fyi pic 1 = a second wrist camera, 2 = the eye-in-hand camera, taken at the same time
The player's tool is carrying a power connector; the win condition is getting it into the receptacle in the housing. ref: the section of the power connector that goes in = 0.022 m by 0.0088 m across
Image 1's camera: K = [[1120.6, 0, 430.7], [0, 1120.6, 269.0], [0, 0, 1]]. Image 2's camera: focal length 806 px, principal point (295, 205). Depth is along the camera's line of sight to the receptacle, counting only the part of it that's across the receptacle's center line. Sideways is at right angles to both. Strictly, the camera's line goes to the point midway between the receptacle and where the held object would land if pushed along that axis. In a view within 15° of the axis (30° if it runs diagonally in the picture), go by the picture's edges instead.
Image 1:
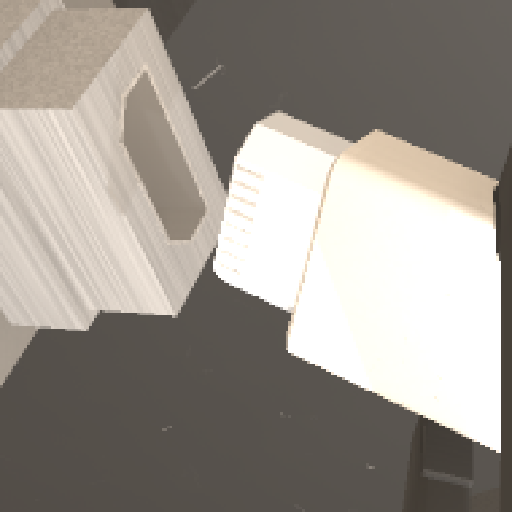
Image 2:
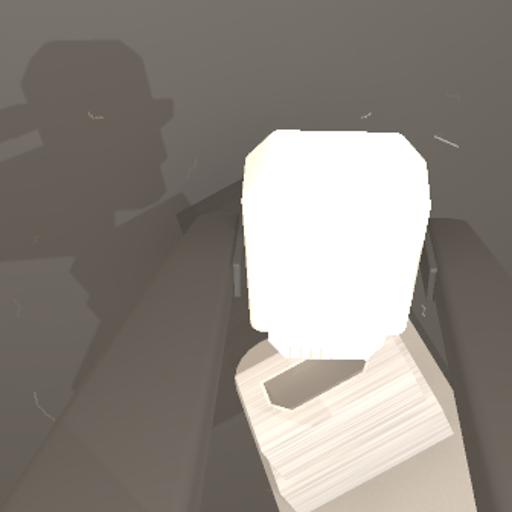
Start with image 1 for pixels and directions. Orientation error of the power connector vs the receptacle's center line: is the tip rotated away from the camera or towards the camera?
Towards
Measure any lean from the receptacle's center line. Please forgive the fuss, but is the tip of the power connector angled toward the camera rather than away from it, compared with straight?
Yes
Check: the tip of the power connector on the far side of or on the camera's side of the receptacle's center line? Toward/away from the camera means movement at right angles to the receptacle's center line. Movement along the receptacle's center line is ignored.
Far side
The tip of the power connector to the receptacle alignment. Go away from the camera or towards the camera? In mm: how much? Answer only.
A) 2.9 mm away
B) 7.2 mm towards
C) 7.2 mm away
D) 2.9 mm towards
D
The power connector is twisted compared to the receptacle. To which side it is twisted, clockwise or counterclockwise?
Clockwise
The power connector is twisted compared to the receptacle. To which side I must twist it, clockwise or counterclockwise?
Counterclockwise
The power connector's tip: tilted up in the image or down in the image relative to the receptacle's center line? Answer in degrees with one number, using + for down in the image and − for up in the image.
-21
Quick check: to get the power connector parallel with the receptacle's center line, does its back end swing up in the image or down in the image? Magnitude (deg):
Up, 21°
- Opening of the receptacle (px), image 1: (162, 167)
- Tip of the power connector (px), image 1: (241, 201)
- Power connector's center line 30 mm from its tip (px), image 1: (464, 302)
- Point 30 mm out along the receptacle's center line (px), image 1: (395, 174)
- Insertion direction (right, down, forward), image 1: [-0.95, -0.06, 0.31]
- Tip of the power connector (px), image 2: (325, 339)
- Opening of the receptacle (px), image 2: (319, 373)
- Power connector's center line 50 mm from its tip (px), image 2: (337, 158)
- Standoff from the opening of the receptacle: 9.1 mm
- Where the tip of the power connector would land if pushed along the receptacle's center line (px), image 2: (340, 363)
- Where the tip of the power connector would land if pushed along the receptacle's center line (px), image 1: (174, 199)
